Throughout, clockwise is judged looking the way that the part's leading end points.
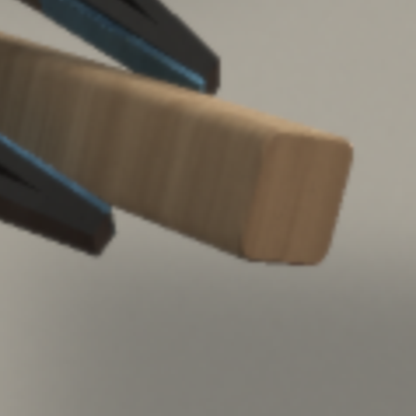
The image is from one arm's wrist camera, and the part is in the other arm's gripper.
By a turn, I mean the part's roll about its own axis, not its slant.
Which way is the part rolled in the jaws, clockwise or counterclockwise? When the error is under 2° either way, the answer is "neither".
clockwise

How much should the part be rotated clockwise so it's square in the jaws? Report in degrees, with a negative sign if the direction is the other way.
-30

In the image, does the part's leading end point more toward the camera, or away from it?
toward
